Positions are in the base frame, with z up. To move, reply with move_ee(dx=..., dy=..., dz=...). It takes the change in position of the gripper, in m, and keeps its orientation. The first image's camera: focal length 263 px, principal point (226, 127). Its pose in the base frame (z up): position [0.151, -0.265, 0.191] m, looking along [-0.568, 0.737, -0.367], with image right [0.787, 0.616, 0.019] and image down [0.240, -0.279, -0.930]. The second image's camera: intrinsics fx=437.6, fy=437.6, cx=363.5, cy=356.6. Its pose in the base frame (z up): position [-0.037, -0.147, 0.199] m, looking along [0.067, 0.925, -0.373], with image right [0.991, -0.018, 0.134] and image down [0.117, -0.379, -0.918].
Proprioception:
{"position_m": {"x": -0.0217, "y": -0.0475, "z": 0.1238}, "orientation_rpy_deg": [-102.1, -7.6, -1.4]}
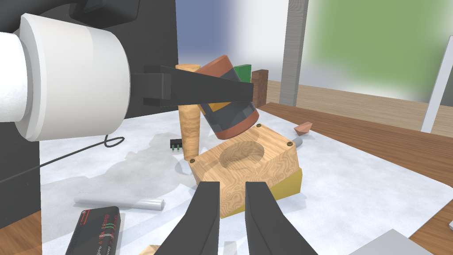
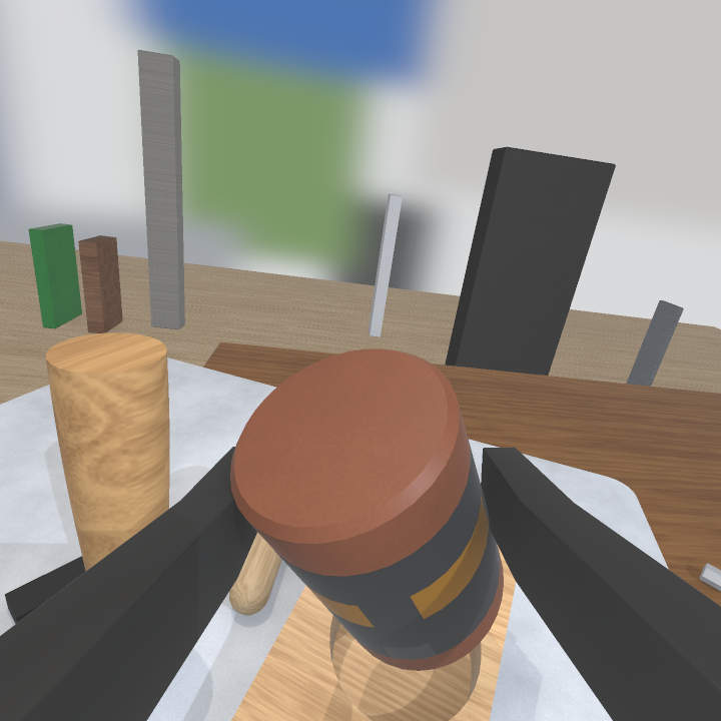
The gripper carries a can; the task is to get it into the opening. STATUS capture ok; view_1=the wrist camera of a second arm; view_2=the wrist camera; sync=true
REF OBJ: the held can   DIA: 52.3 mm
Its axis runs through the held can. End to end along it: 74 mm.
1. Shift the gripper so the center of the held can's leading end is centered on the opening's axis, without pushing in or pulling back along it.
move_ee(dx=-0.0027, dy=-0.0051, dz=-0.0019)
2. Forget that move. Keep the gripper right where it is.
move_ee(dx=0.0000, dy=0.0000, dz=0.0000)
